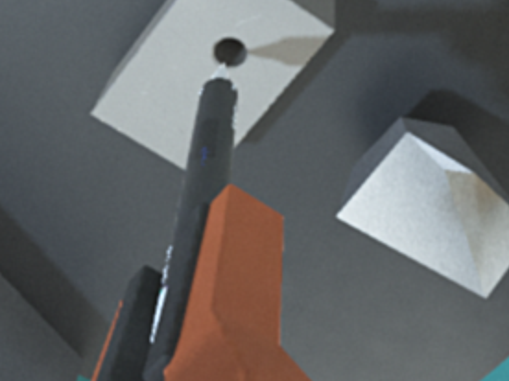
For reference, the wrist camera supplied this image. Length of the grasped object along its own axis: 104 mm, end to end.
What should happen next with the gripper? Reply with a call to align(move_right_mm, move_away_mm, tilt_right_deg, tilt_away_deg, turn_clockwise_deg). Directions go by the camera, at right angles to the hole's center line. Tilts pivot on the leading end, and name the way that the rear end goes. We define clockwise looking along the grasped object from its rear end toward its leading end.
align(1.1, 1.5, -3, 9, 0)
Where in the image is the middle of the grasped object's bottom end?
[223, 64]
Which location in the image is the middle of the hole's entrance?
[230, 54]
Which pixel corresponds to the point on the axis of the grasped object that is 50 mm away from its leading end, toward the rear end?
[210, 155]
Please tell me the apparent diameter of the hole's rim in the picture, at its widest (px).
34 px
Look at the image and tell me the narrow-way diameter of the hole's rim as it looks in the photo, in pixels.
29 px
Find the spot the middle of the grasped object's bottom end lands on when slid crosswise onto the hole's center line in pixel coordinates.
[225, 70]
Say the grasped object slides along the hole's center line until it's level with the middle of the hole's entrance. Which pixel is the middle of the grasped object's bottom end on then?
[227, 48]
